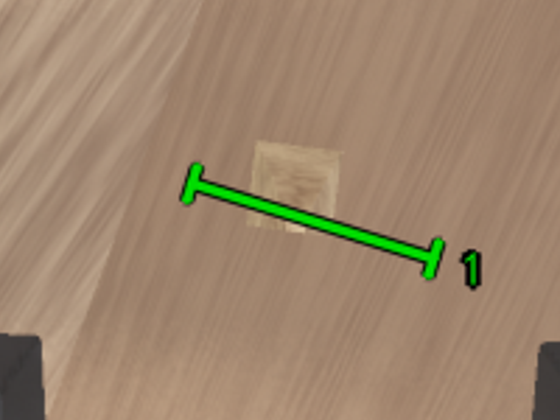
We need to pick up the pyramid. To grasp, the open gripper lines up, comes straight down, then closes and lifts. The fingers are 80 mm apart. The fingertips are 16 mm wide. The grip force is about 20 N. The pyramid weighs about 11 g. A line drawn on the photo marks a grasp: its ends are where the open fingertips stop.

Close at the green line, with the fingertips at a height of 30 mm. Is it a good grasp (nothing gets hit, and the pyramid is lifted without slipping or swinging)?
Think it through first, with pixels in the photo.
Open fingertips: [192, 183] and [433, 258]
Way in: clear.
The fingers overlap it by 18 mm from their tips.
Width at the pads: 15 mm
Once gripped, the pads press on it about 15° from head-on.
Weight: about 11 g
Center of mass: [294, 197], 1 mm horizontally from the middle of where it's gripped
The pads can hold that.
Answer: Yes
